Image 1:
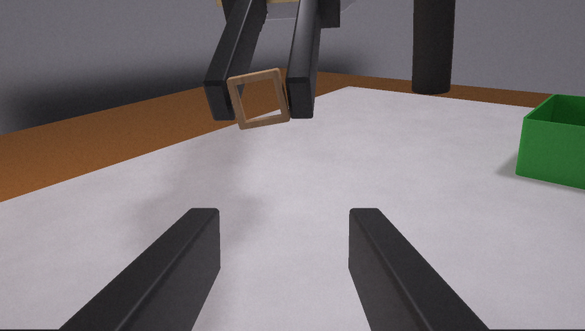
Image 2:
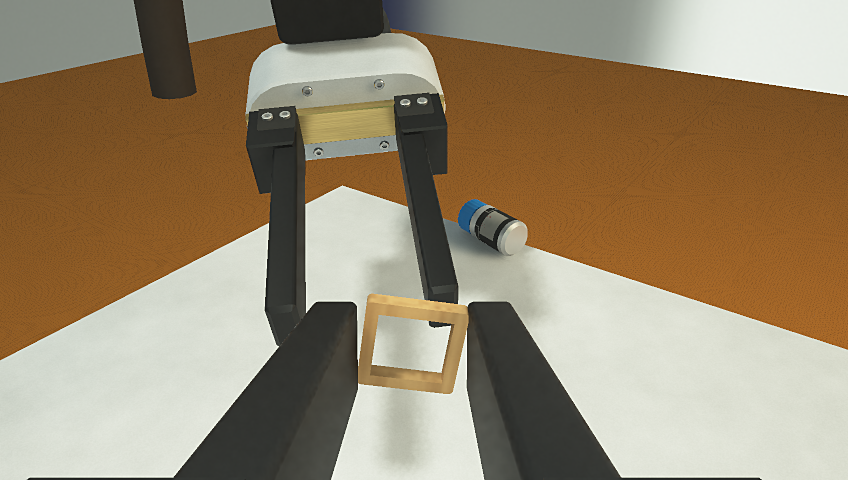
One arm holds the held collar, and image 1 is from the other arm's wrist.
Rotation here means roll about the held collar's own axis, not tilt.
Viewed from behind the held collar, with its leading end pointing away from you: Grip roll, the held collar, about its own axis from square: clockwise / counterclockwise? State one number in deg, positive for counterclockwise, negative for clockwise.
-9
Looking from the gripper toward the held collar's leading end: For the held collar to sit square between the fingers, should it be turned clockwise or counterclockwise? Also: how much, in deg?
Counterclockwise, 9 deg
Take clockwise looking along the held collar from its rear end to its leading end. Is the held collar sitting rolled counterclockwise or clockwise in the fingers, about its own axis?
Clockwise
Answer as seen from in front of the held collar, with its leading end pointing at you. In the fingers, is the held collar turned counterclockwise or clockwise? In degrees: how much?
Counterclockwise, 9 deg
